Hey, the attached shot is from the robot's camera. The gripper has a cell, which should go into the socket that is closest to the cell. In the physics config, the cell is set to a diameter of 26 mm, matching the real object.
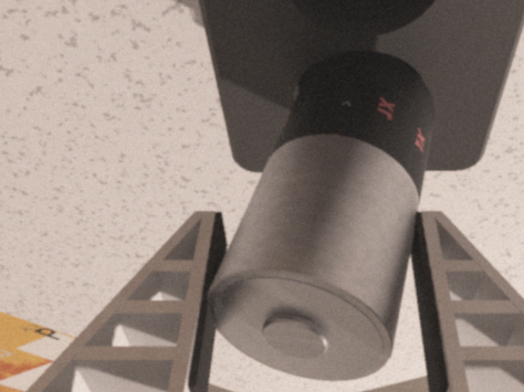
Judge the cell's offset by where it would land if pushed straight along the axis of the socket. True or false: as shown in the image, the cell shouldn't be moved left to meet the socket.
False
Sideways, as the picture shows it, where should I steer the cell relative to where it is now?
Further left
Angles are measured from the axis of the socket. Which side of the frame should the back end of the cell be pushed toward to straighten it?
Right
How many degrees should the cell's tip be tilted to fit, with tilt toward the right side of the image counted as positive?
-12.9°
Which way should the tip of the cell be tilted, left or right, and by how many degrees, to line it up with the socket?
Left, 12.9 degrees
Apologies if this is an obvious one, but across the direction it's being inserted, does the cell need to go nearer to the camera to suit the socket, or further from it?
further
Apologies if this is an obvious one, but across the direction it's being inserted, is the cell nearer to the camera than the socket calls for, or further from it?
nearer
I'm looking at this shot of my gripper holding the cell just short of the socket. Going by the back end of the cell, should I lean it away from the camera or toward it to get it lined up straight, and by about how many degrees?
Away from the camera, 9.7°
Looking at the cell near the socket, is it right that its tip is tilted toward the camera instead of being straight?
No
